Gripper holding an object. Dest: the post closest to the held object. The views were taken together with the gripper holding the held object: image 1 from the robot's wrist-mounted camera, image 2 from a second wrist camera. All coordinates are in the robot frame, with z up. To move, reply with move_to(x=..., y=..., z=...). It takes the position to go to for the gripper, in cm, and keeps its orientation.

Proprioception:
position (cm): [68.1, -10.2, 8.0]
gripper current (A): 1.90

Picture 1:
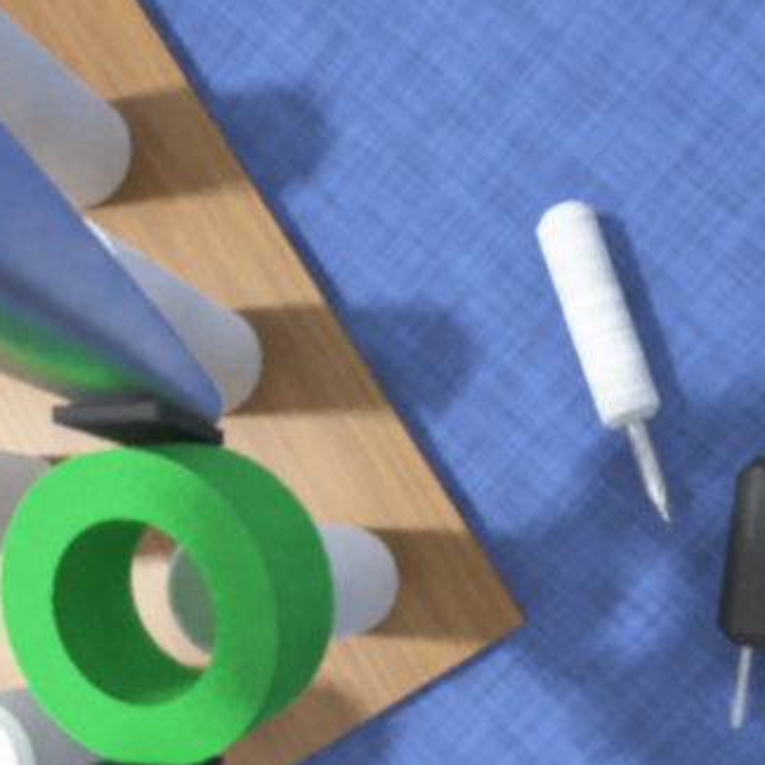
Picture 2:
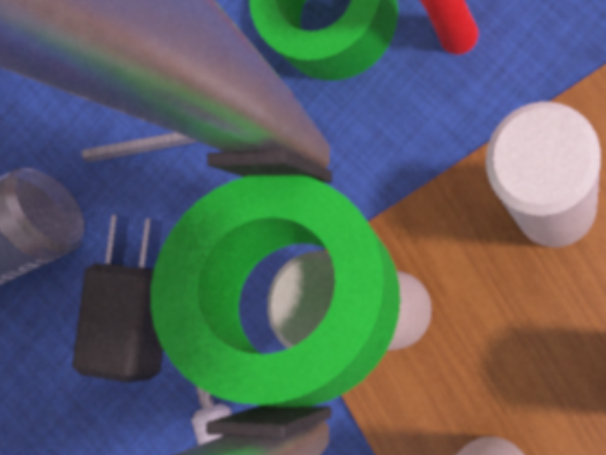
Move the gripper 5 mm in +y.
move_to(x=68.1, y=-9.7, z=8.0)
